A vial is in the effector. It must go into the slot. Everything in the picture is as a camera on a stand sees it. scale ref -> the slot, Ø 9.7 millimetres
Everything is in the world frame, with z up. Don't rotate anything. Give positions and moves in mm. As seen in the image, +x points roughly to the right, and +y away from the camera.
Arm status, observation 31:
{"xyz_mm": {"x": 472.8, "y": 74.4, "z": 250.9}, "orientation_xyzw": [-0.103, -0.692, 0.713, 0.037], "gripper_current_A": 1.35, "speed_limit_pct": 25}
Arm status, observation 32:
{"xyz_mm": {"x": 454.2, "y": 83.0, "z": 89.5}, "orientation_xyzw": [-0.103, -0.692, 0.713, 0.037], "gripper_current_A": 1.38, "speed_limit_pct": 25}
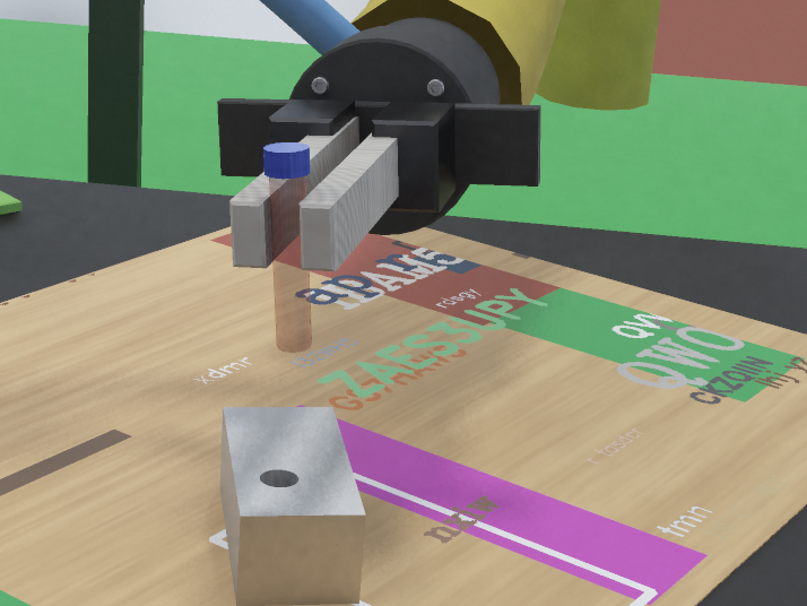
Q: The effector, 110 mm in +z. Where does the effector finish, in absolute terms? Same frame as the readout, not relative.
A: {"x": 454.2, "y": 83.0, "z": 199.5}
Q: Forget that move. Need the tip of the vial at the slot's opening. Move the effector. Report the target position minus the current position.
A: {"x": -1.9, "y": -0.3, "z": -35.4}
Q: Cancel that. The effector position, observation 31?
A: {"x": 472.8, "y": 74.4, "z": 250.9}
